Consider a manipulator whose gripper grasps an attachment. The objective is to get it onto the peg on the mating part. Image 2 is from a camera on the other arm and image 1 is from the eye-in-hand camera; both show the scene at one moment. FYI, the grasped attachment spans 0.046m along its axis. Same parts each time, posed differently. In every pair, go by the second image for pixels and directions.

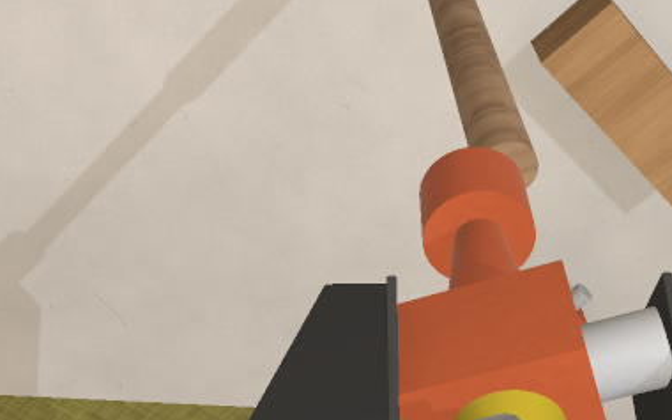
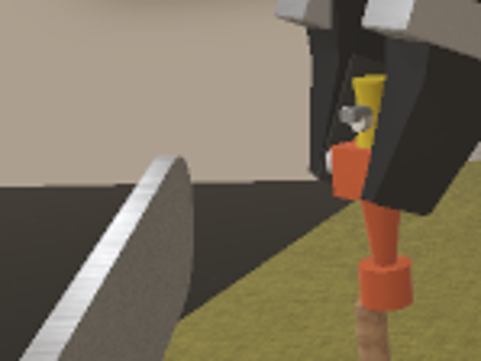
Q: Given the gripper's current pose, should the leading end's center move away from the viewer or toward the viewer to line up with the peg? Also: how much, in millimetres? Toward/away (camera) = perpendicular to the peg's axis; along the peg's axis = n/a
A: Away, 2.3 mm
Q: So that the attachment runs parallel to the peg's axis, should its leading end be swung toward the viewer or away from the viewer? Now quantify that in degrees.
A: Toward, 3°
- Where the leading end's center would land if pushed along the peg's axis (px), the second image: (387, 304)
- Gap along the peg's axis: 0.4 mm

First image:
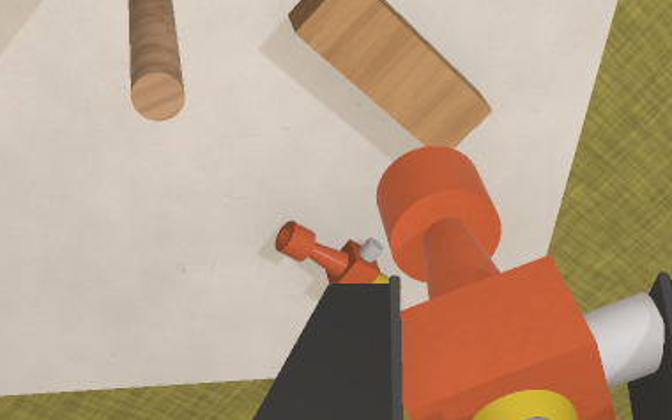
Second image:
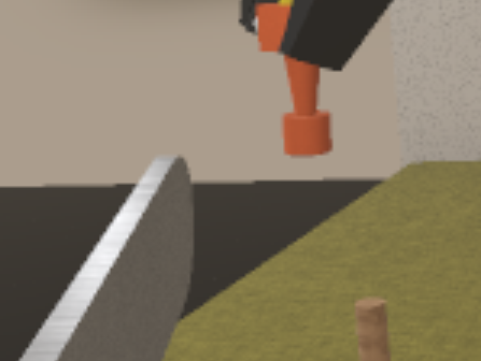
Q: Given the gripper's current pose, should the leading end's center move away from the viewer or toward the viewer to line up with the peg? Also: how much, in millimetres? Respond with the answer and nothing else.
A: Toward, 24.1 mm
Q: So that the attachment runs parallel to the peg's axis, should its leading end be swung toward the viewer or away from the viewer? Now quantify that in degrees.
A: Toward, 3°
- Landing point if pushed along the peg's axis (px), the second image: (320, 275)
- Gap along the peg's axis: 29.1 mm
